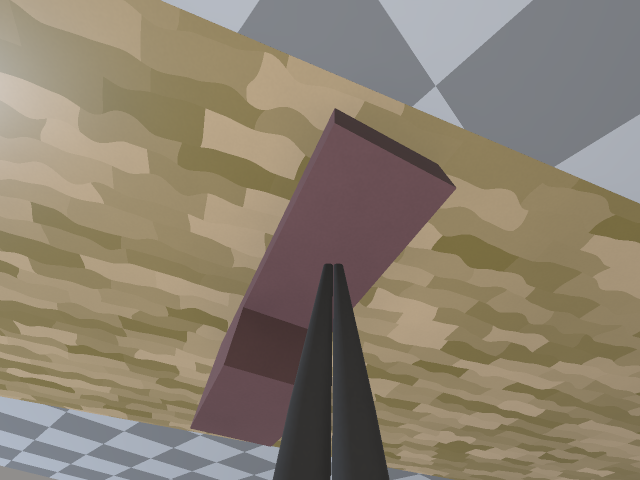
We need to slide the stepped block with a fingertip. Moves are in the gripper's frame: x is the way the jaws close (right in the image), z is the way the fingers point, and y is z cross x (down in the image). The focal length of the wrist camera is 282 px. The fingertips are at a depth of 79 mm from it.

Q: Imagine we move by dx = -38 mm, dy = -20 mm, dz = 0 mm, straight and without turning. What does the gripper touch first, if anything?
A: Nothing

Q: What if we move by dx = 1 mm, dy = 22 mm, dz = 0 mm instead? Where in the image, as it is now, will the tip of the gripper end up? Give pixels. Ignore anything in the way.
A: (336, 324)

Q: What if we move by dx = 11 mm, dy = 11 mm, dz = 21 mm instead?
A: (364, 257)

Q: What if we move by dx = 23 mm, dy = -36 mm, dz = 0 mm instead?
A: (451, 145)

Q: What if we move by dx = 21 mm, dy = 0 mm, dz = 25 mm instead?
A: (393, 227)
